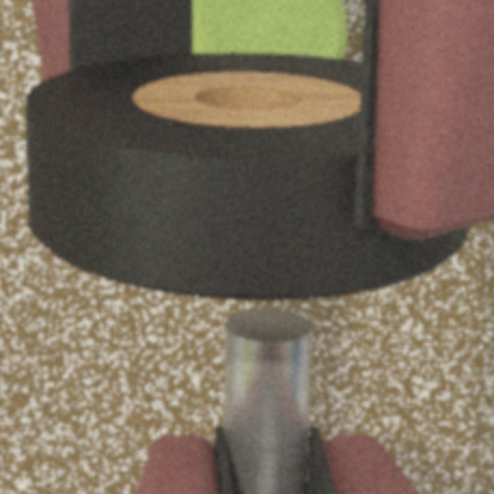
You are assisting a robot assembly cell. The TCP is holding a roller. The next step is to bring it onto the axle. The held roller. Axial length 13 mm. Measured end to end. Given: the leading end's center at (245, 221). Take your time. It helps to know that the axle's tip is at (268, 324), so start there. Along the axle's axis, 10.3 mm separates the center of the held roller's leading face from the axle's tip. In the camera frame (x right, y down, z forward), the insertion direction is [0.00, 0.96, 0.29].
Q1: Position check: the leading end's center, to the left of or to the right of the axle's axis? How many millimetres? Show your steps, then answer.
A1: Leading end at (245, 221), axle at (268, 324)
Gap along the axis ≈ 10.3 mm
Pushed straight on, it lands at (242, 318)
Its miss has a component of 26.1 px to the left
Scale that way ≈ 9.94 px/mm
Offset = 26.1 / 9.94 = 2.6 mm
Final answer: 2.6 mm left

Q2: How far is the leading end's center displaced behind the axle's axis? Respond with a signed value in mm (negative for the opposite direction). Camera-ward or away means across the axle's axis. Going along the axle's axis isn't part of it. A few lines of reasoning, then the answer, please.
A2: Leading end at (245, 221), axle at (268, 324)
Gap along the axis ≈ 10.3 mm
Pushed straight on, it lands at (242, 318)
Its miss has a component of 5.5 px away from the viewer
Scale that way ≈ 3.87 px/mm
Offset = 5.5 / 3.87 = 1.4 mm
Final answer: 1.4
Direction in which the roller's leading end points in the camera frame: [0.00, 0.96, 0.29]
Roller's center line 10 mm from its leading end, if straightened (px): (247, 124)
